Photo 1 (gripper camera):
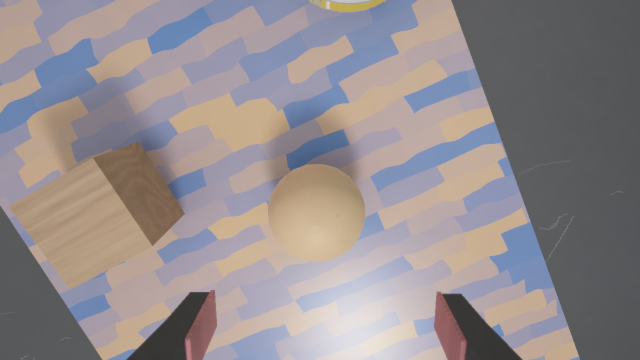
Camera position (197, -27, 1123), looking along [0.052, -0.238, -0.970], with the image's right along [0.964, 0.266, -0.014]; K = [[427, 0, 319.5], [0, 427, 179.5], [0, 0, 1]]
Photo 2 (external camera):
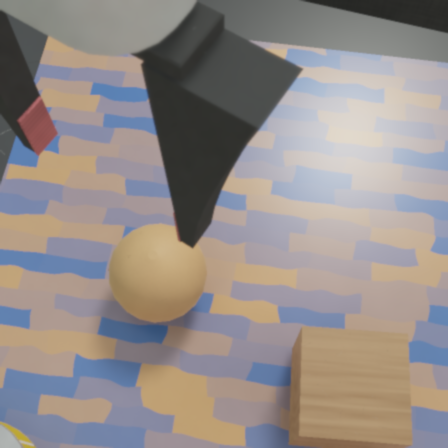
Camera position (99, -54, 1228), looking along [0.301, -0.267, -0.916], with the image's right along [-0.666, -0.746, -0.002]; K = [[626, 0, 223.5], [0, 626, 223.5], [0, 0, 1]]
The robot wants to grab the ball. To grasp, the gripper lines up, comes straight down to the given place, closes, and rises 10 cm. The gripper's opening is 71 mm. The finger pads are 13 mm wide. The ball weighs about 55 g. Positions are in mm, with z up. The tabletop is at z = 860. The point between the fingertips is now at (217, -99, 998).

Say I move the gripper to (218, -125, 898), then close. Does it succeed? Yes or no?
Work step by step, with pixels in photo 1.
Open fingertips: (253, 253) and (378, 253)
Their height above the table: 38 mm
Way in: clear.
The fingers overlap it by 14 mm from their tips.
They meet a corner or a slope.
That's too steep for friction to hold.
Answer: No

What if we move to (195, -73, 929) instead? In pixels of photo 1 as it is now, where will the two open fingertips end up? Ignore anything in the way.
(219, 168) and (372, 168)

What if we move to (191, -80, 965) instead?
(182, 203) and (364, 204)

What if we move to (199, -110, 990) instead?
(166, 311) and (370, 313)

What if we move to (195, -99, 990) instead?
(159, 278) and (367, 280)
